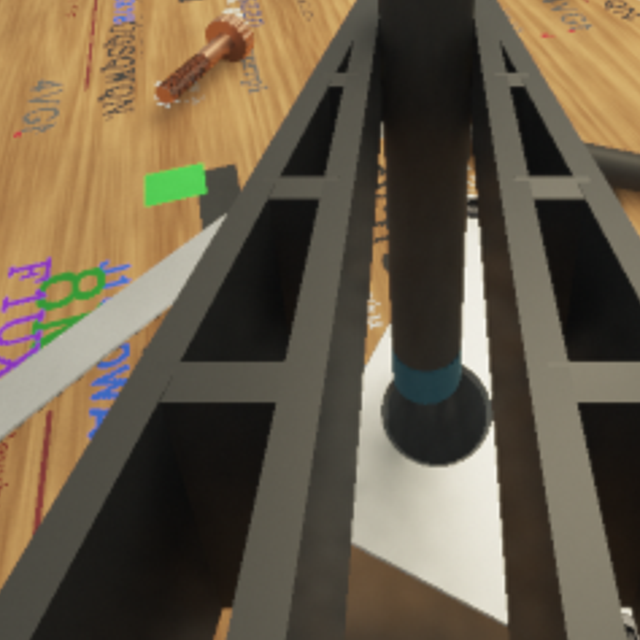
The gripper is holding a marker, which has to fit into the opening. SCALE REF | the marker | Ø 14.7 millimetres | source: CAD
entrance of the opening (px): (436, 408)
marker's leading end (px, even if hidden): (426, 373)
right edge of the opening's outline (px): (486, 410)
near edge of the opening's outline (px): (436, 461)
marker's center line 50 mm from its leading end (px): (426, 200)
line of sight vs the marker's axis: 34°
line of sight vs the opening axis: 31°
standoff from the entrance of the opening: 1 mm
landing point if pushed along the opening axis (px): (426, 377)

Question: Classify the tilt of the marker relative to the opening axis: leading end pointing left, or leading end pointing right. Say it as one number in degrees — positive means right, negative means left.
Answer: 1

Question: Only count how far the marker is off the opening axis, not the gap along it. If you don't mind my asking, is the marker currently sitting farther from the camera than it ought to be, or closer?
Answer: farther

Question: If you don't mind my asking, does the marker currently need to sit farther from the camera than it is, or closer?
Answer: closer

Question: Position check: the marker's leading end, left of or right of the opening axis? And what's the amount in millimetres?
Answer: left, 2 mm
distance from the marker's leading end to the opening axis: 7 mm
